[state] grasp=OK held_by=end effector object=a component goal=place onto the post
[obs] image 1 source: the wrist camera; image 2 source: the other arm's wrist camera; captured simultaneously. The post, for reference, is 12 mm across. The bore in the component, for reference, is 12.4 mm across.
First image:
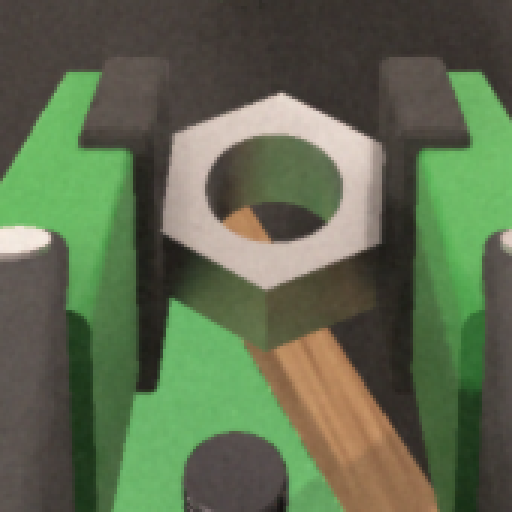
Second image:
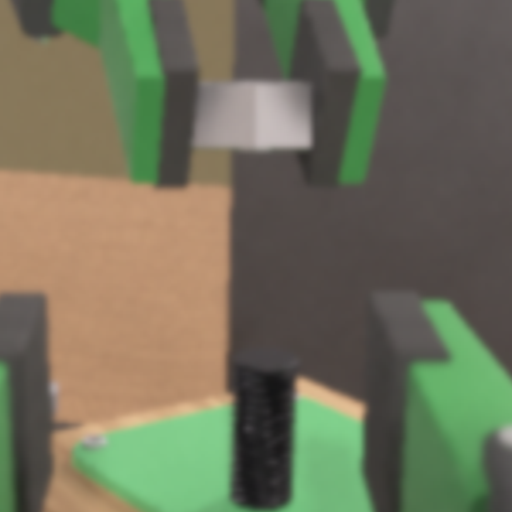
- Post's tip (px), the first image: (235, 473)
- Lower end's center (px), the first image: (274, 253)
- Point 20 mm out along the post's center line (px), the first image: (232, 361)
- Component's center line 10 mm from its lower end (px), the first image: (274, 188)
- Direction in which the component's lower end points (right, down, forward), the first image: [0.00, 0.65, 0.76]
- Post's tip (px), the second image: (265, 357)
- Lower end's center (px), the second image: (246, 145)
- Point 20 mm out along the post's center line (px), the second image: (269, 245)
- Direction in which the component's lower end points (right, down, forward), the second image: [-0.01, 0.98, 0.21]
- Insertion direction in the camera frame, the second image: [-0.02, 0.95, 0.30]
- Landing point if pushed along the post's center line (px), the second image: (241, 357)
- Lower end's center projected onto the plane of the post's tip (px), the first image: (274, 475)

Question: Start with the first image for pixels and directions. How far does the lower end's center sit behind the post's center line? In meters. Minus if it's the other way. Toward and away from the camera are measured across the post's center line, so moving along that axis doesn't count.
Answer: -0.0004
